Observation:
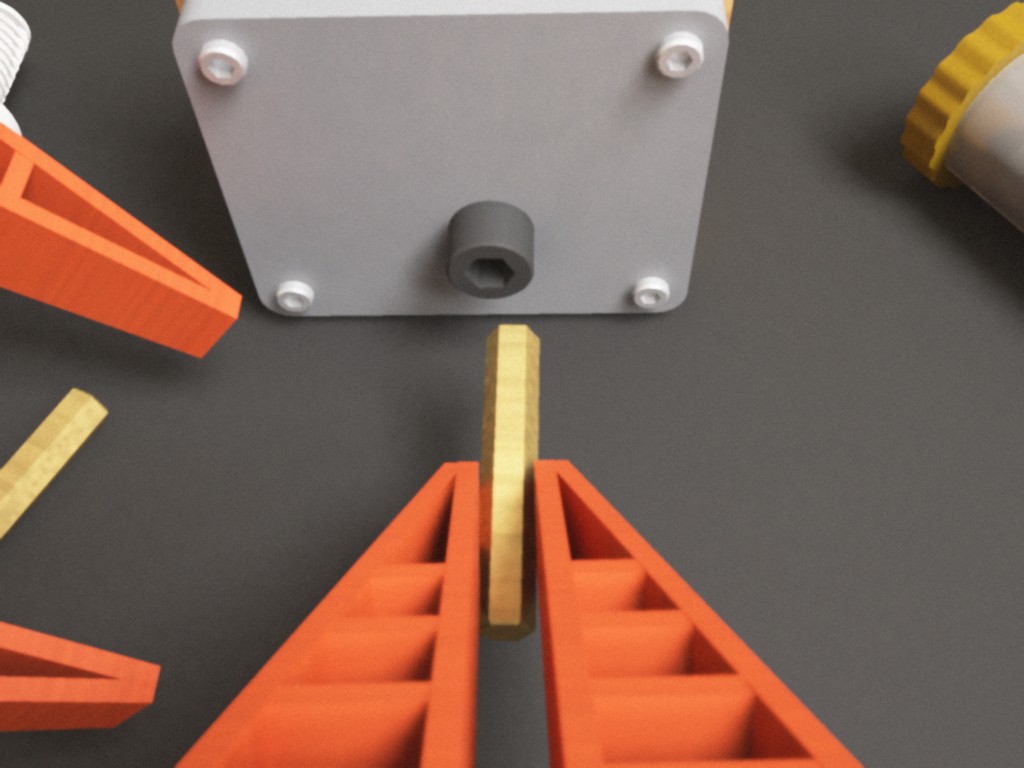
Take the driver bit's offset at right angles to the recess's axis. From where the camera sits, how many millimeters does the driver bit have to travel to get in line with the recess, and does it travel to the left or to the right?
3.1 mm, to the left

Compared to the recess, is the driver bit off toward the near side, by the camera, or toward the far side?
Toward the near side, 0.9 mm.

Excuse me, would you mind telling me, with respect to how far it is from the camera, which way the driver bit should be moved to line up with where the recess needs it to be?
Farther from the camera
